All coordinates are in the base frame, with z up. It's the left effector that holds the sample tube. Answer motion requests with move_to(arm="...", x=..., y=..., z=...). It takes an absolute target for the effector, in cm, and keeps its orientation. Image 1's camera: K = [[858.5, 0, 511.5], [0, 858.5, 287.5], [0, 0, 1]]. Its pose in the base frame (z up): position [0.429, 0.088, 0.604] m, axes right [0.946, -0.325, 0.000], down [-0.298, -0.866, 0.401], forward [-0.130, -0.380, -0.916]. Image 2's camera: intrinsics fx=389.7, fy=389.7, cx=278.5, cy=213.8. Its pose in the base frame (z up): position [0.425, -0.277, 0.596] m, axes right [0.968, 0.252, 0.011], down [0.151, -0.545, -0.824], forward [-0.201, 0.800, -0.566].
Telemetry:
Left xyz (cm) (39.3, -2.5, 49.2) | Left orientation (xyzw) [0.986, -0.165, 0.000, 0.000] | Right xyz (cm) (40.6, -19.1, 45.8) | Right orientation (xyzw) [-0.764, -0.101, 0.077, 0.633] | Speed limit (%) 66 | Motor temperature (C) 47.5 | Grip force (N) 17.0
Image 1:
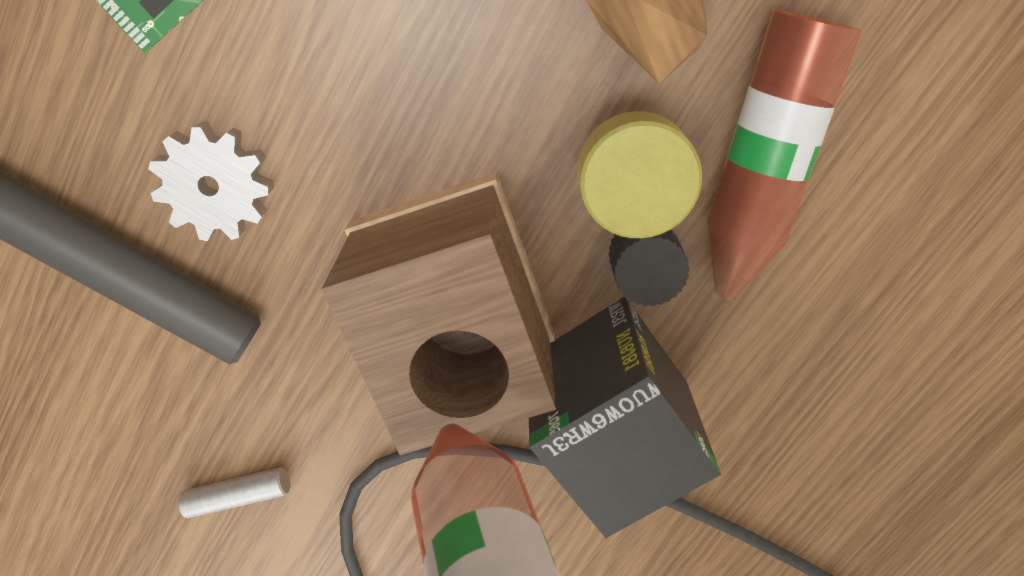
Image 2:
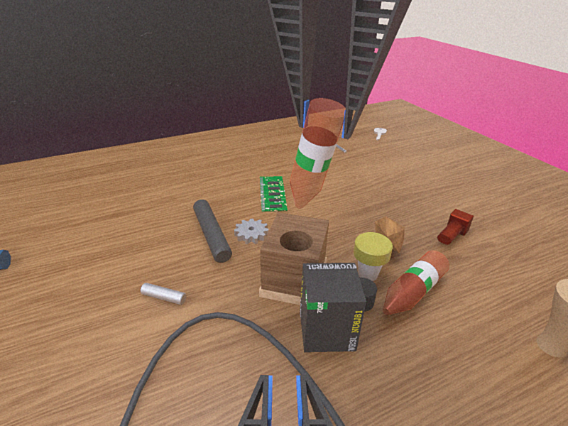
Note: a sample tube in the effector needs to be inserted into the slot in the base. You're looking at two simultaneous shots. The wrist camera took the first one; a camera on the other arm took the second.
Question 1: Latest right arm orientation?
[-0.764, -0.101, 0.077, 0.633]
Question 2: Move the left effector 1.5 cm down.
move_to(arm="left", x=39.3, y=-2.5, z=47.7)
